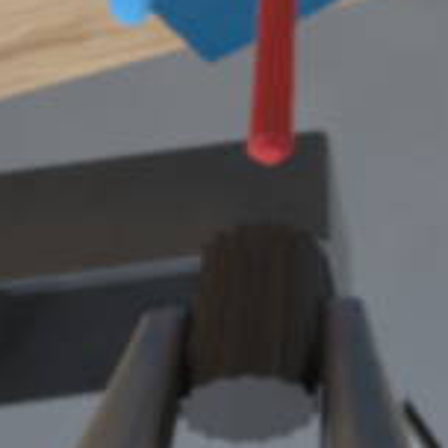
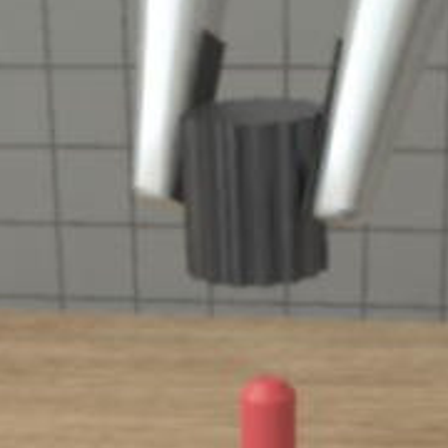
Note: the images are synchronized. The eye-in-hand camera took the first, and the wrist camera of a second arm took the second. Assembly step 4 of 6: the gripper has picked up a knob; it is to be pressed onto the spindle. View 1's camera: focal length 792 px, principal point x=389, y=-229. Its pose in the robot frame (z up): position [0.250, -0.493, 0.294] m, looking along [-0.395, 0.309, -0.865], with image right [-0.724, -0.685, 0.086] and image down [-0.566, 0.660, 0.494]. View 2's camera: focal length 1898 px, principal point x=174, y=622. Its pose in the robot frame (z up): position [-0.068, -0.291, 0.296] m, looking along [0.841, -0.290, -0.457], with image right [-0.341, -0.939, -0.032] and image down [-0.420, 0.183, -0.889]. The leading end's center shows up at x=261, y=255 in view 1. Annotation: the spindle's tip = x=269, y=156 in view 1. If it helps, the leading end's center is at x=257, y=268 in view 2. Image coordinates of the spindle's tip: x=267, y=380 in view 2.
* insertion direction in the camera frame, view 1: [-0.09, -0.49, 0.87]
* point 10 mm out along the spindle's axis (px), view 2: x=267, y=312
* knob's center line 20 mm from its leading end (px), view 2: x=252, y=121
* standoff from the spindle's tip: 16.7 mm
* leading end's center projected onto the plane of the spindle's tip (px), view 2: x=259, y=383
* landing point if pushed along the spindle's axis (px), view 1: x=266, y=162
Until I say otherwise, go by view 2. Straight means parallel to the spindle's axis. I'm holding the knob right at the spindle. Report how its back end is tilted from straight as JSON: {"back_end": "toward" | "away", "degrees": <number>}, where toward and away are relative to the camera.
{"back_end": "away", "degrees": 2}
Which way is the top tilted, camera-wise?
Away from the camera.
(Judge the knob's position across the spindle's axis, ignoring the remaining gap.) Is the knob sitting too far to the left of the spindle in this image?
Yes
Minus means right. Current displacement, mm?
1.3 mm
